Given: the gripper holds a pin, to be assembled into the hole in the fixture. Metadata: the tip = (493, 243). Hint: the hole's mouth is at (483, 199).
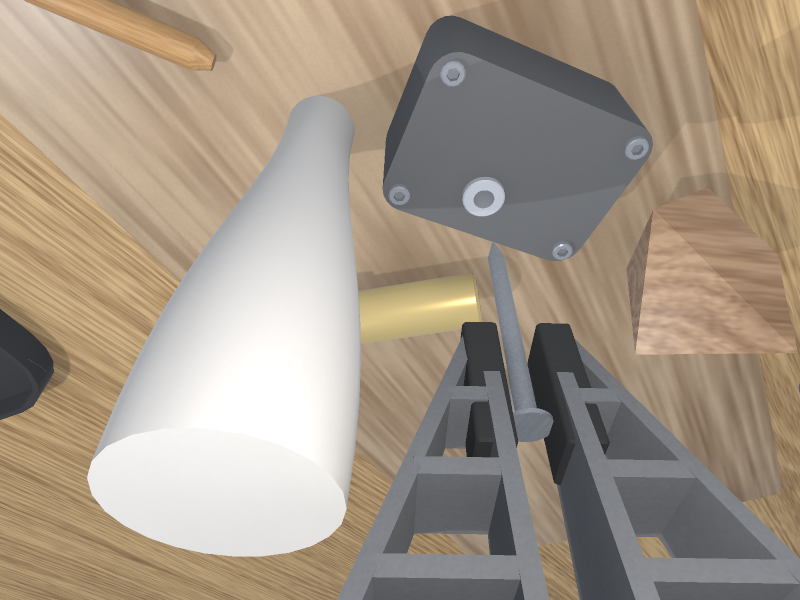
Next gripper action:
It's lined up and straight, so push it straight in.
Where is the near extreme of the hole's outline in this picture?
(482, 190)
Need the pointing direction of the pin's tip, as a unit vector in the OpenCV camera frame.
[0.01, -0.67, 0.75]
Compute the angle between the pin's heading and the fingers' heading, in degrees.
2°
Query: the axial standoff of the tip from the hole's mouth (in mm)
23 mm
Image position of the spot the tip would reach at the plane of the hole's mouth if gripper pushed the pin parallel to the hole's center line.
(484, 197)
